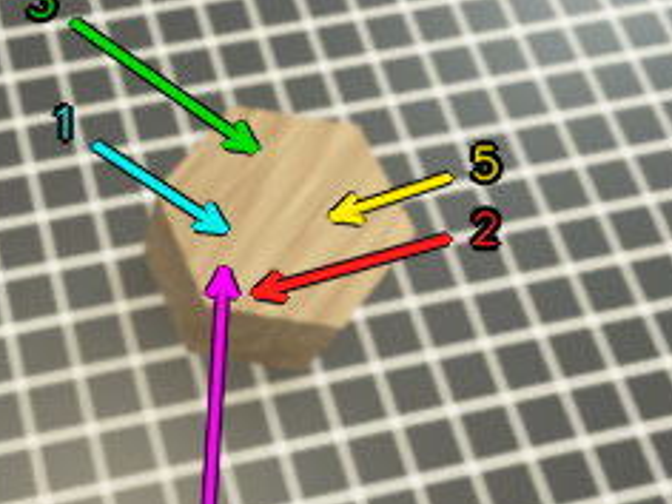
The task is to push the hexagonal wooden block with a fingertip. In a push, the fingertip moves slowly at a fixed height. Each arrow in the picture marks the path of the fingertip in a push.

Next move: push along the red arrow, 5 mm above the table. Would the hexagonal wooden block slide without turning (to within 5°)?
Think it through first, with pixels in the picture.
The push goes from (446, 239) to (257, 292).
In the picture, it goes mostly left.
The center of mass is at (269, 242). Projected to the push's height, it's at (259, 262).
The push's line passes below the center of mass.
Pushing left, below the center of mass, turns it clockwise.
Answer: No
